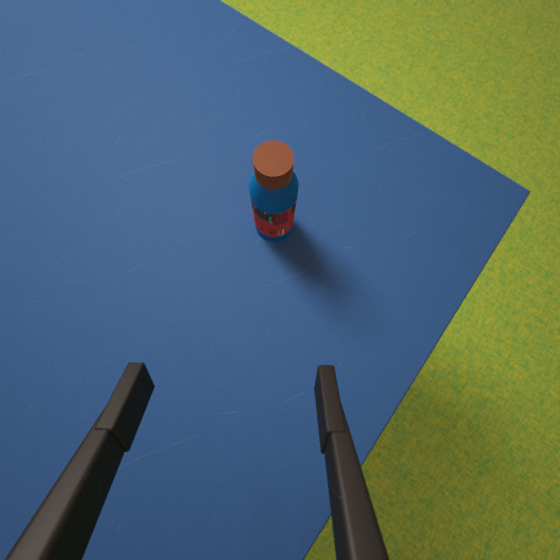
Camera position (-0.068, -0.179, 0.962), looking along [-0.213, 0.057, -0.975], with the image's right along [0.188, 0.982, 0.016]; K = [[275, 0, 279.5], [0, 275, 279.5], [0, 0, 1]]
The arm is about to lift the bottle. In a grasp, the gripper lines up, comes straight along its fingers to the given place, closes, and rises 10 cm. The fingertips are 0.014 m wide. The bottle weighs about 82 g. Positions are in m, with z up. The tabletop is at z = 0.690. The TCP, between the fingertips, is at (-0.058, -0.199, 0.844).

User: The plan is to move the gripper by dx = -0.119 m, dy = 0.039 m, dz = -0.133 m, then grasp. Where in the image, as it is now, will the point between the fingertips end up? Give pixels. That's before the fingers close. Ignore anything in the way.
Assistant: (274, 225)

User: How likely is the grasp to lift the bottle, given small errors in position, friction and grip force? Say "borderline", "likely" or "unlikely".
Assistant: likely
